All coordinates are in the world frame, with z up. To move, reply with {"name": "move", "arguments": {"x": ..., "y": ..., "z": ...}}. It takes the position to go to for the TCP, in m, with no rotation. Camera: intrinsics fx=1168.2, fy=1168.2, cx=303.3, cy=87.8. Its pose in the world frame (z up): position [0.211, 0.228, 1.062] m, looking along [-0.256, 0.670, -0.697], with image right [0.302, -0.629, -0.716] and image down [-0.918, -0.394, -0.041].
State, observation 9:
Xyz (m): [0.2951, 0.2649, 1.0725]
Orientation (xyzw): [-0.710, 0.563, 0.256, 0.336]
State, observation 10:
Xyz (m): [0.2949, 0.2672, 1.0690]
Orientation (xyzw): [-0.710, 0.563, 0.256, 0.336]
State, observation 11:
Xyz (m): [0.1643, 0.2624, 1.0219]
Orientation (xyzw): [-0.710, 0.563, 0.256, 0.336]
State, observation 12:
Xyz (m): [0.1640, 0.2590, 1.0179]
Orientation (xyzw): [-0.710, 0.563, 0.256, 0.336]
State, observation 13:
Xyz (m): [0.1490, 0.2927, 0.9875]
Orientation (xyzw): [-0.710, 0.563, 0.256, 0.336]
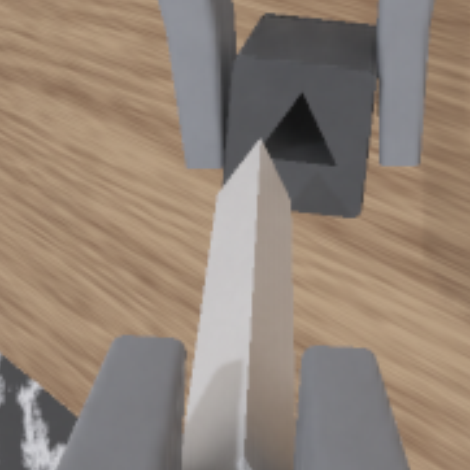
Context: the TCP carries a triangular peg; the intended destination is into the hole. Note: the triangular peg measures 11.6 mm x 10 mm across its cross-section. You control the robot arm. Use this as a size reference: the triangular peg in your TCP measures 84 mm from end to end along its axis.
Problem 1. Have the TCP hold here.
{"name": "move", "arguments": {"x": 0.1490, "y": 0.2927, "z": 0.9875}}
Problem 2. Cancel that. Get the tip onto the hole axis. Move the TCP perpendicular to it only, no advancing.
{"name": "move", "arguments": {"x": 0.1519, "y": 0.2896, "z": 0.9845}}
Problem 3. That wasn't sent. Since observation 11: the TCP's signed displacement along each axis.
[-0.0153, 0.0303, -0.0344]
